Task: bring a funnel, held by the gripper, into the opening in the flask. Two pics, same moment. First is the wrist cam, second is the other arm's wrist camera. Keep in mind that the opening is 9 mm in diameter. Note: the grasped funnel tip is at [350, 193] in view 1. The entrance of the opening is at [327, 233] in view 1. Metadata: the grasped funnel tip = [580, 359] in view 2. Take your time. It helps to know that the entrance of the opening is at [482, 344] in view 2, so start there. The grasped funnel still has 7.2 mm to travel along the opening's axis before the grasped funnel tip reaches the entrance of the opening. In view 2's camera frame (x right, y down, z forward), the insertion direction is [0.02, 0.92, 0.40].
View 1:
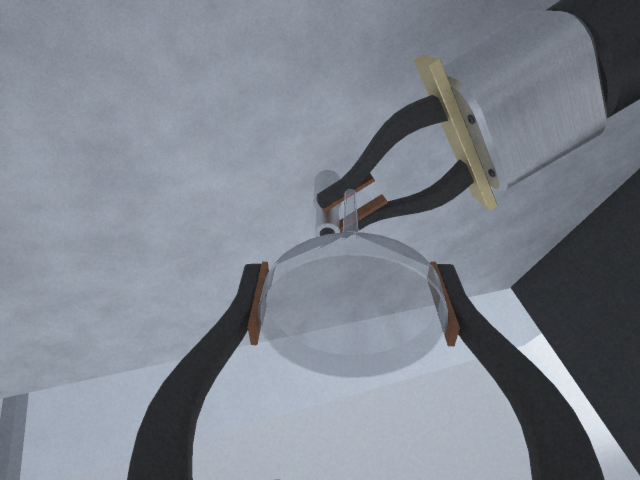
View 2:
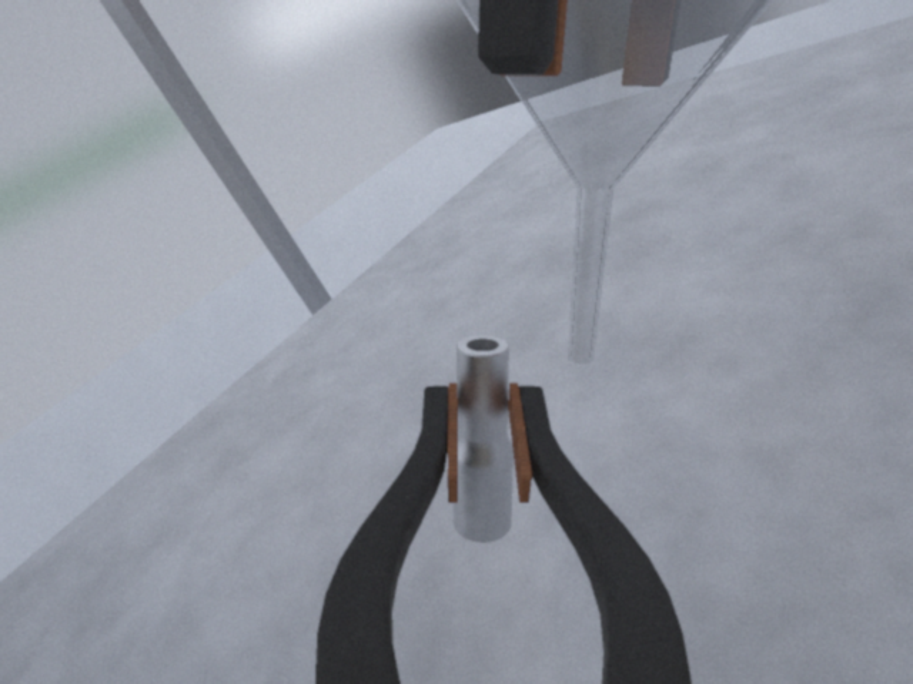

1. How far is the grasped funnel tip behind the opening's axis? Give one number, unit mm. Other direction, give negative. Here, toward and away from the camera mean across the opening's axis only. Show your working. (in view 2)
View 2: tip at [580, 359], opening at [482, 344]
View 1: tip at [350, 193], opening at [327, 233]
Let g be the gap along the axis, d the offset away from view 2's camera, and s the offset to the right in view 2
s ≈ 23.8 mm
In view 2 it looks -3.1 mm out along the axis: 0.92 g + 0.39 d - 0.03 s = -3.1
In view 1 it looks 11.6 mm across the axis (right is positive): -0.92 d - 0.39 s = 11.6
Solving: g = 7.0 mm, d = -22.7 mm
Answer: -22.7

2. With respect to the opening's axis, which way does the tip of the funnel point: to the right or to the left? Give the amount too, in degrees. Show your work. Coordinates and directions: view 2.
Tip at [580, 359]
50 mm back along its center line: [601, 115]
If it were straight, that would be at [599, 115]
The difference has a component of 2.9 px to the right
At about 5.45 px/mm, that's 2.9 / 5.45 = 0.5 mm
Its back end leans asin(0.5 / 50) = 1° that way, so its tip points to the left
Answer: Left, 1°

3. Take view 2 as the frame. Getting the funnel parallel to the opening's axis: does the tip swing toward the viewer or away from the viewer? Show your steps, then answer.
If it were straight, the funnel would be seen about 66° from end-on
It's seen about 68° from end-on
Its back end leans 68 - 66 = 2° away from the viewer, so its tip points toward the viewer
Answer: Away
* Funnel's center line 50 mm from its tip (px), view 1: [350, 257]
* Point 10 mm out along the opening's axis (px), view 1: [327, 244]
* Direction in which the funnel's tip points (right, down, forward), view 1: [0.06, -0.62, 0.78]
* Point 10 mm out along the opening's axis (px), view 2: [482, 310]
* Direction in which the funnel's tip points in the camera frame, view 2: [0.00, 0.93, 0.36]
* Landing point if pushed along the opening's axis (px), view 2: [578, 387]
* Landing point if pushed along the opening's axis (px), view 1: [349, 186]
